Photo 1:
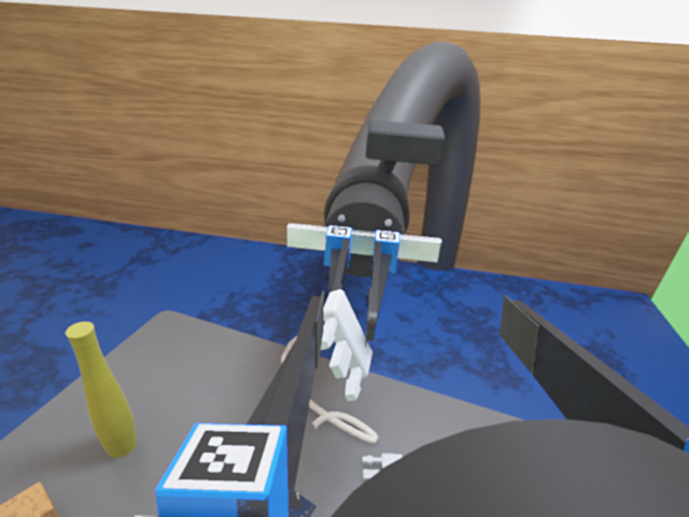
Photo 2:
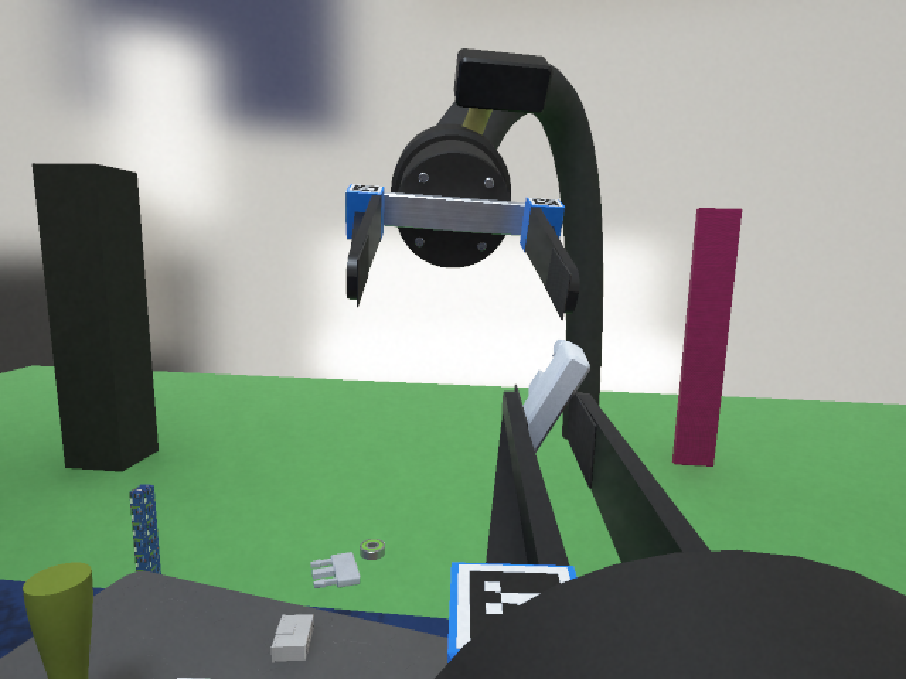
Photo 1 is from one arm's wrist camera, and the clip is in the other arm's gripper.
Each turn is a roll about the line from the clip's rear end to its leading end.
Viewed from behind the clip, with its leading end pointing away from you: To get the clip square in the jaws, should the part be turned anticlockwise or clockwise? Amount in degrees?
anticlockwise, 27.7°
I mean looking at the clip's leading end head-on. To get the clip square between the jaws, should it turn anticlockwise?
no
